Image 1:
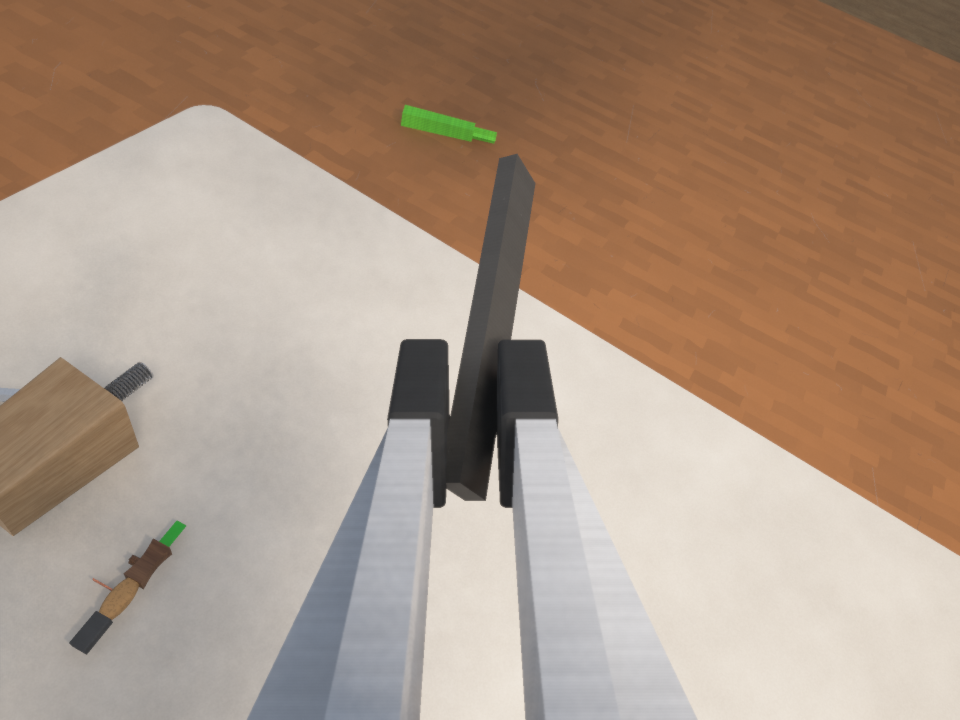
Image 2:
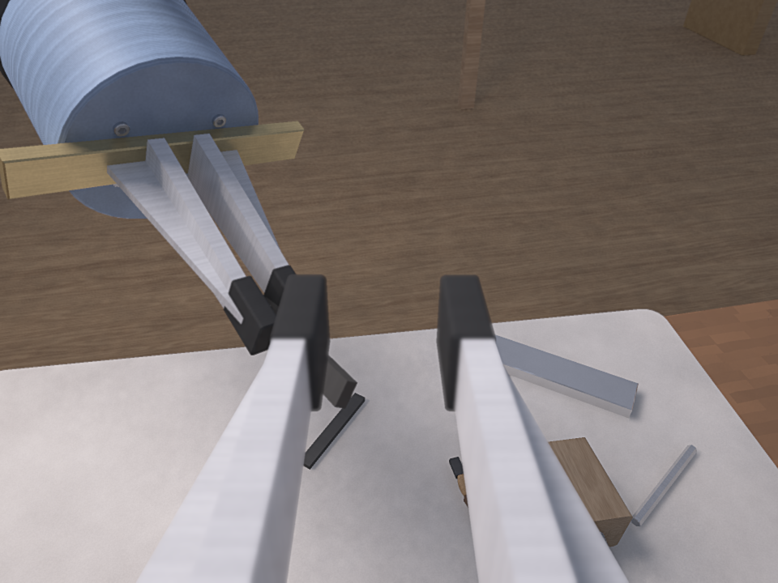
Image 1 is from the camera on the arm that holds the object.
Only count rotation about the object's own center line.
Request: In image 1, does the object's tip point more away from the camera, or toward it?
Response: Away

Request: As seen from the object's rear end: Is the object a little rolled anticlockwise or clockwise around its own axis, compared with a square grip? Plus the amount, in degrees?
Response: Anticlockwise, 29°
